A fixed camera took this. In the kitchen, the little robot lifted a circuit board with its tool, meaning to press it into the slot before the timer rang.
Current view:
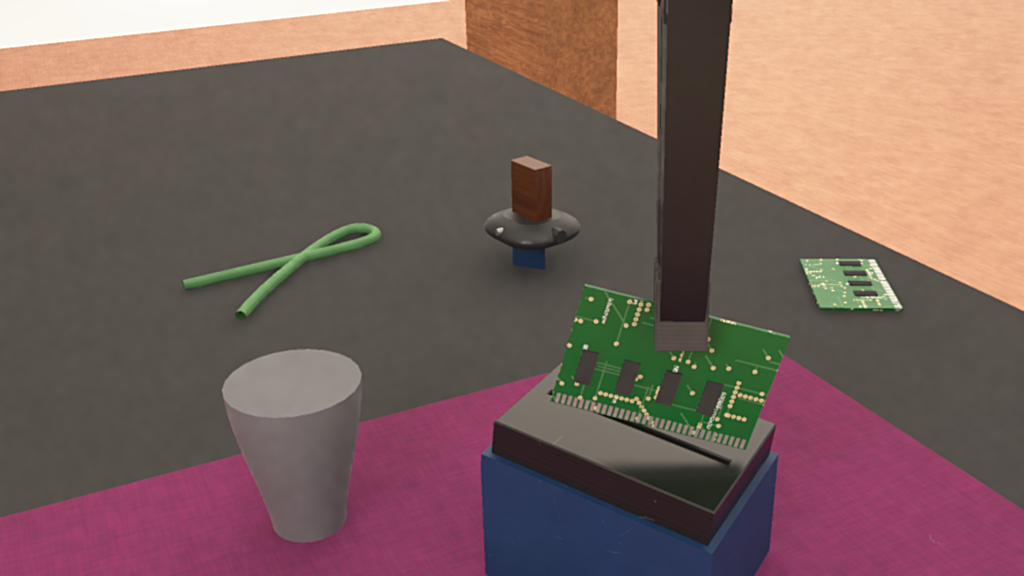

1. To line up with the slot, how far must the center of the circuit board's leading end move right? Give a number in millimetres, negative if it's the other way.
-4.0
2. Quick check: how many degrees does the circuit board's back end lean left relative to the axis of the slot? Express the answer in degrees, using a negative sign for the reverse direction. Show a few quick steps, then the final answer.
Leading end at x=648, y=424
20 mm back along its center line: x=665, y=375
If it were straight, that would be at x=656, y=374
The difference has a component of 9.1 px right
At about 3.08 px/mm, that's 9.1 / 3.08 = 3.0 mm
Its back end leans asin(3.0 / 20) = 9° that way, so its leading end points left
Answer: -9
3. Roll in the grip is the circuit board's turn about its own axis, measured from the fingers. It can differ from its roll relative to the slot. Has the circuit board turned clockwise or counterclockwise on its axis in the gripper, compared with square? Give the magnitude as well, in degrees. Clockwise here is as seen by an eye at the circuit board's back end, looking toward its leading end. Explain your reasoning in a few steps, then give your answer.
Across its leading end, its midline runs from x=554, y=401 to x=741, y=448
Square in the fingers, that would run from x=554, y=401 to x=741, y=448
So it's rolled about 0°
Answer: 0°
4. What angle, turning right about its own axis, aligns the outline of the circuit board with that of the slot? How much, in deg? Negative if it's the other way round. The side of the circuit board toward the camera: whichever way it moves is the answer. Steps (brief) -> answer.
Across its leading end, its midline runs from x=554, y=401 to x=741, y=448
Matched to the slot, that would run from x=565, y=382 to x=736, y=470
So it's rolled about 26° right
Answer: -26
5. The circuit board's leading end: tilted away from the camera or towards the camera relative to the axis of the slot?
towards
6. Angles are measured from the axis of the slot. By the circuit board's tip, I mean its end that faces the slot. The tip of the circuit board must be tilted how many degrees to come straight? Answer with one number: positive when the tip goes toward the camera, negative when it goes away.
-4°
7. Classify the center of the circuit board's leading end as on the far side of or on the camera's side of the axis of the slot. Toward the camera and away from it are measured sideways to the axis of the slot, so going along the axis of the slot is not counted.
camera's side
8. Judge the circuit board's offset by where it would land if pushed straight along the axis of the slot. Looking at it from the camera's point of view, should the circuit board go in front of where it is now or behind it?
behind
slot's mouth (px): x=635, y=425
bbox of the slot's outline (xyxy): [548, 390, 729, 463]
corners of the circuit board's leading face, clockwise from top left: x=554, y=400, x=741, y=447, x=741, y=449, x=554, y=402
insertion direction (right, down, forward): [-0.07, 0.88, 0.47]
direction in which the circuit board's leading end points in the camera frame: [-0.23, 0.87, 0.43]
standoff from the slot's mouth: 8.5 mm
